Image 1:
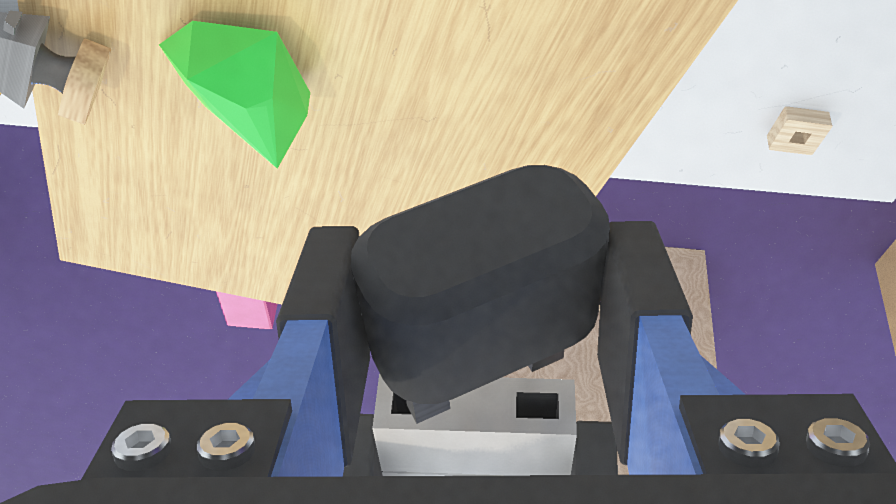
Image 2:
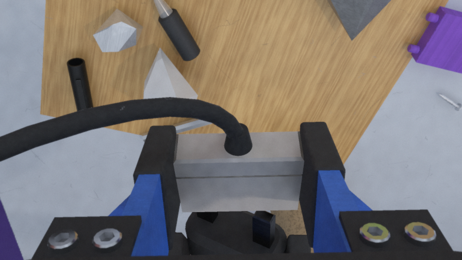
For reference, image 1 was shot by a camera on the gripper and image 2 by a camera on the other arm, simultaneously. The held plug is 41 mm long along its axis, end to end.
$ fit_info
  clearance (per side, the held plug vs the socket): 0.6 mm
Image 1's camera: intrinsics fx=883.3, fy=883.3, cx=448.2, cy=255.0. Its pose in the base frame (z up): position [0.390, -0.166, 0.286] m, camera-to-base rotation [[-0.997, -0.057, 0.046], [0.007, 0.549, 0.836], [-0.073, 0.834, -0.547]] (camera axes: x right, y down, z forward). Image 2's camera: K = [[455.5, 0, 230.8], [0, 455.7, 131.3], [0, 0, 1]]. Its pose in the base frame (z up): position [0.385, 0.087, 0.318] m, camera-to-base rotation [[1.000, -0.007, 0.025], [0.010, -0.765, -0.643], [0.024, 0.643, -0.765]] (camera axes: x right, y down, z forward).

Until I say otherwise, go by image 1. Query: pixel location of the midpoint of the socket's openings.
[475, 403]
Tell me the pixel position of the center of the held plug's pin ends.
[486, 382]
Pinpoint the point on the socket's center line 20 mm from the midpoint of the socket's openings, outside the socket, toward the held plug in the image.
[473, 339]
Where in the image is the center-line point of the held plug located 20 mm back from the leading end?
[483, 316]
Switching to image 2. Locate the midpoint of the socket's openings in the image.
[239, 196]
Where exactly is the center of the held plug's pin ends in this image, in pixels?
[233, 202]
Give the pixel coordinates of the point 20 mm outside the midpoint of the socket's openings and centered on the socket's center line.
[240, 230]
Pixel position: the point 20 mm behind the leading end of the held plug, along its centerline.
[235, 235]
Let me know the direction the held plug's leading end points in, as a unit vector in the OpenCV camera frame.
[-0.04, -0.70, -0.71]
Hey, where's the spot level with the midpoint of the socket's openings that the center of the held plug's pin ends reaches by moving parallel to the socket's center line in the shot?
[233, 193]
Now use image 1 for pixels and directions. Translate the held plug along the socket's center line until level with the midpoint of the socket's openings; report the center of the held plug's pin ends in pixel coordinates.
[486, 397]
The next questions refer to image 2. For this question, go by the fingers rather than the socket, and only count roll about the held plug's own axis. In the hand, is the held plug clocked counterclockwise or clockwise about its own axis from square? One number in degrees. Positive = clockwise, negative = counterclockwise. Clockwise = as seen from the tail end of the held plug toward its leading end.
-26
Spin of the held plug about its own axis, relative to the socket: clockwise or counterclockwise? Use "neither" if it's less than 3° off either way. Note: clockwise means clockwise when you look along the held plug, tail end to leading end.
counterclockwise
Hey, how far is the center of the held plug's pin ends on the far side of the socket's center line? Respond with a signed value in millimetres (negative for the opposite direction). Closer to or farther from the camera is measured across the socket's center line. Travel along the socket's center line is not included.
1
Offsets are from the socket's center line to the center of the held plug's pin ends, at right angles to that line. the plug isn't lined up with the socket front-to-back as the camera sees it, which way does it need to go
forward, toward the camera
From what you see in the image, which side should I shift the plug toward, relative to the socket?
The right
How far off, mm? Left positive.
2 mm
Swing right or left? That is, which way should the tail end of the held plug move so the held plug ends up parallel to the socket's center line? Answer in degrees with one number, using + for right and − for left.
-1
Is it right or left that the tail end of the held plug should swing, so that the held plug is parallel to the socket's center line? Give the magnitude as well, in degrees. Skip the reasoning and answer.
1° left
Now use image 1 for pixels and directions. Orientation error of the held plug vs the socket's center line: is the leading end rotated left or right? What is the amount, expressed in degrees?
1° right
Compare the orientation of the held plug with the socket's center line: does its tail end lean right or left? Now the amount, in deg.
1° left
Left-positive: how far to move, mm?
2 mm
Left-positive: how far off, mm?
-2 mm
